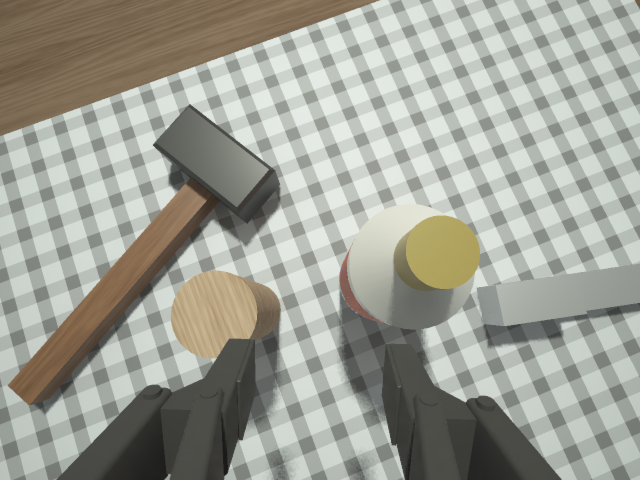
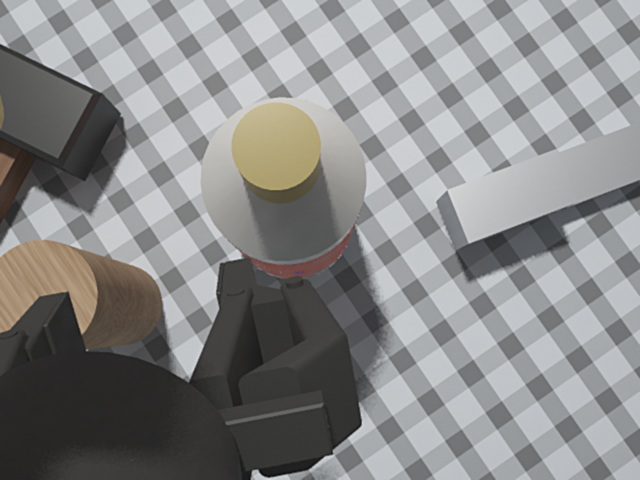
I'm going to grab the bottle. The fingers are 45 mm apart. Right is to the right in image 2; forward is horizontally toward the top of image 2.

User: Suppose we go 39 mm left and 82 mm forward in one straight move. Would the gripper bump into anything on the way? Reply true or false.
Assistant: false
